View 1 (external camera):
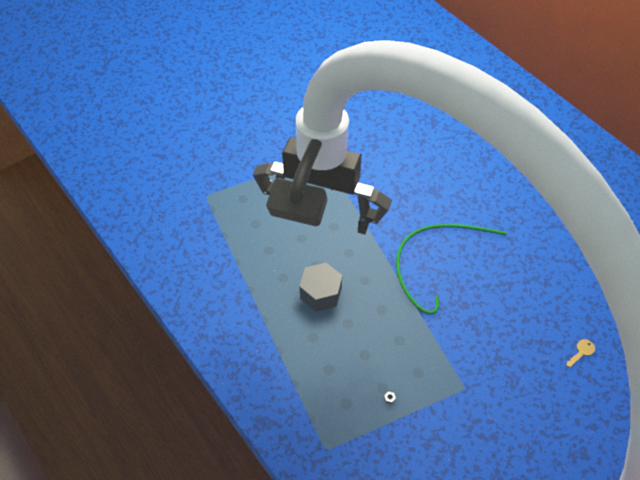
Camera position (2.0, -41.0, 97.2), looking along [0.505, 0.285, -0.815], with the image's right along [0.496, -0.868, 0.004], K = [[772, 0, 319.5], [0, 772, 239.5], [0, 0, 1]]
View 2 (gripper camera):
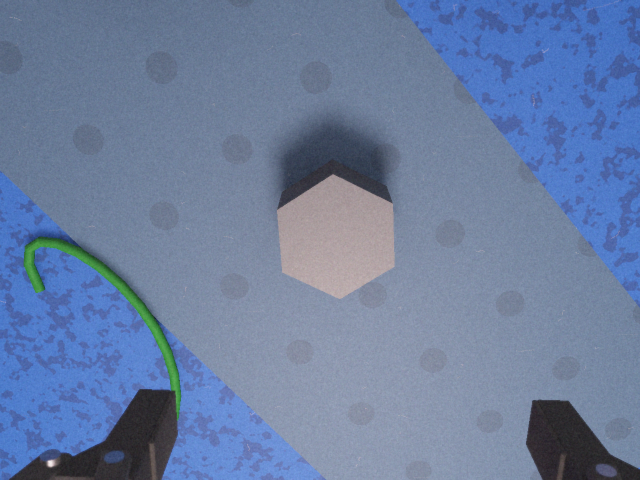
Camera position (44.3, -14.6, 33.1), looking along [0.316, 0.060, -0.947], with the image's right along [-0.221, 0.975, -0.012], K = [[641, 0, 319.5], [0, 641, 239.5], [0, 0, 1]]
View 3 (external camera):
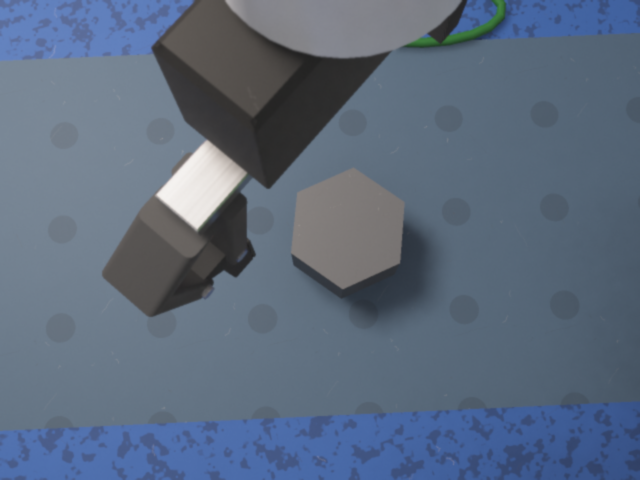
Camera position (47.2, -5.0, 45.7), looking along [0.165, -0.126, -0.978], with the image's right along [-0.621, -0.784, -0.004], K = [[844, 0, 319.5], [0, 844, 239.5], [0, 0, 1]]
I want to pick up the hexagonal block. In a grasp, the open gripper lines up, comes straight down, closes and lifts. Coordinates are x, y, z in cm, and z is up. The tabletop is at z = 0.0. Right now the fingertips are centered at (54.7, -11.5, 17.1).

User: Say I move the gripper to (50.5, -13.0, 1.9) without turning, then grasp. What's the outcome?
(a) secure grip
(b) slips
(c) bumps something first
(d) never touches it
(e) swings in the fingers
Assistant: b
